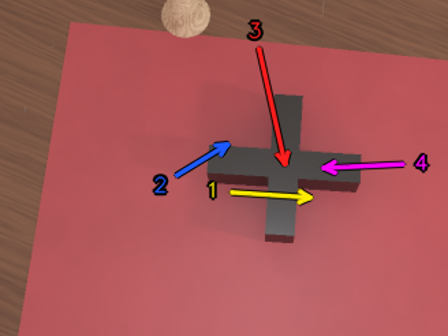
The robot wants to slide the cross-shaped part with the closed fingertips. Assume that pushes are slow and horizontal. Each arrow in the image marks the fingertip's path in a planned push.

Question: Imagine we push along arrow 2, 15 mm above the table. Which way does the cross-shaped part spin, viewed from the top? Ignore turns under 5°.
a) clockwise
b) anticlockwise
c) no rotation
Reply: a
